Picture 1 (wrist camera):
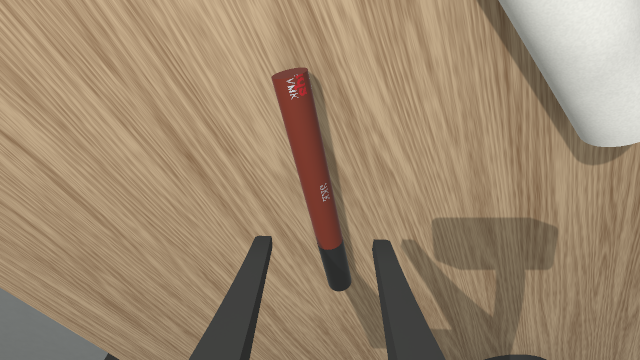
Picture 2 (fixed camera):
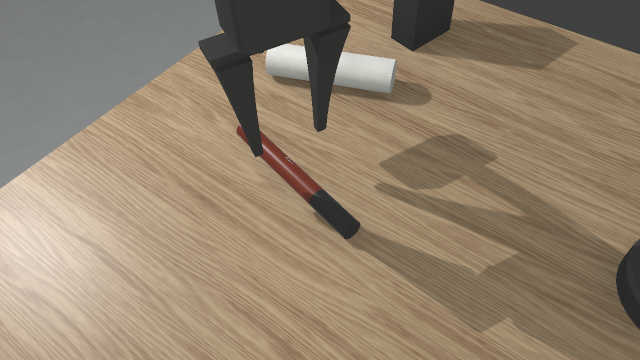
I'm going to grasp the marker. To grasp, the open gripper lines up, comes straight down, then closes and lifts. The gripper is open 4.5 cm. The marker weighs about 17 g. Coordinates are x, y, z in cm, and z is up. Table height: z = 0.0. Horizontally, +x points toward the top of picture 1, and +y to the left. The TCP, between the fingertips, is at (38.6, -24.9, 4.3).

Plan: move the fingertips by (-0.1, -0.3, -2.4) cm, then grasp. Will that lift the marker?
No

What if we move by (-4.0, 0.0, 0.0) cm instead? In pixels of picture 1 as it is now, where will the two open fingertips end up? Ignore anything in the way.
(279, 295) and (365, 298)

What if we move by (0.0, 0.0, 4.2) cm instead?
(250, 334) and (388, 339)

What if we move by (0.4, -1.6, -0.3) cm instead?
(307, 230) and (407, 233)
